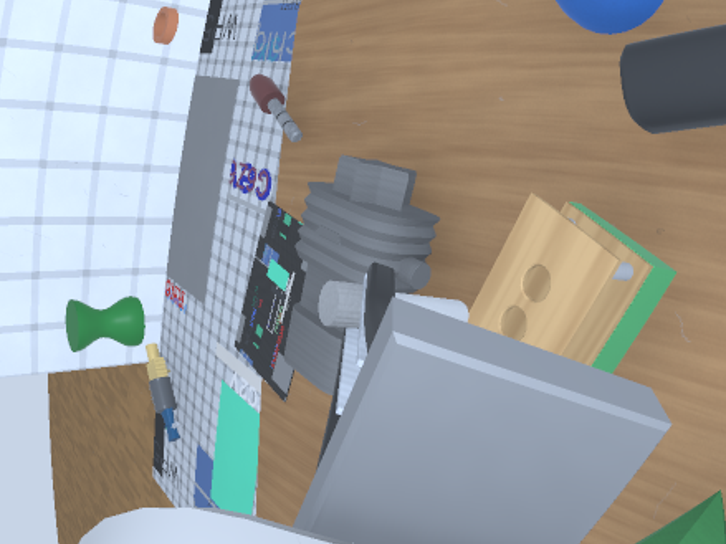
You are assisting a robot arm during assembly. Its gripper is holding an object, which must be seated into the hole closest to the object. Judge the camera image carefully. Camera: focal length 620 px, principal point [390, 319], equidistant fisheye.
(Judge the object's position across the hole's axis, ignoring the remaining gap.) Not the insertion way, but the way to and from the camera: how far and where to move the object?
1.9 mm farther from the camera
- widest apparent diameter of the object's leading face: 29 px
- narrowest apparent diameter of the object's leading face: 18 px
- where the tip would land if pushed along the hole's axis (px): [517, 318]
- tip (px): [459, 316]
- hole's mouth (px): [512, 324]
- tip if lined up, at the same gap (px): [454, 322]
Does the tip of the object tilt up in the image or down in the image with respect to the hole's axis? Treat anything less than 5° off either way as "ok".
ok
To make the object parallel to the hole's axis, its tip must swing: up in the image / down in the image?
up
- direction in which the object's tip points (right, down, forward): [0.84, 0.08, 0.54]
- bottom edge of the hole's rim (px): [511, 341]
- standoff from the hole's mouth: 22.6 mm
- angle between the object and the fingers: 64°
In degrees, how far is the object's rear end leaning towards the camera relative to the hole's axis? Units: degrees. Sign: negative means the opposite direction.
-5
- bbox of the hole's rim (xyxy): [499, 306, 525, 341]
